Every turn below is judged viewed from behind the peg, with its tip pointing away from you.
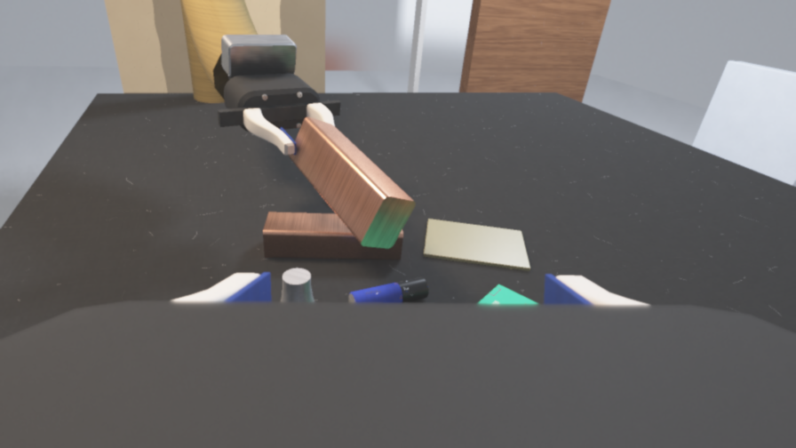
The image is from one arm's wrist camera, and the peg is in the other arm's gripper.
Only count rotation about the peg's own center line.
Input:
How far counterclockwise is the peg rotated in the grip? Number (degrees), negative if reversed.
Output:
22
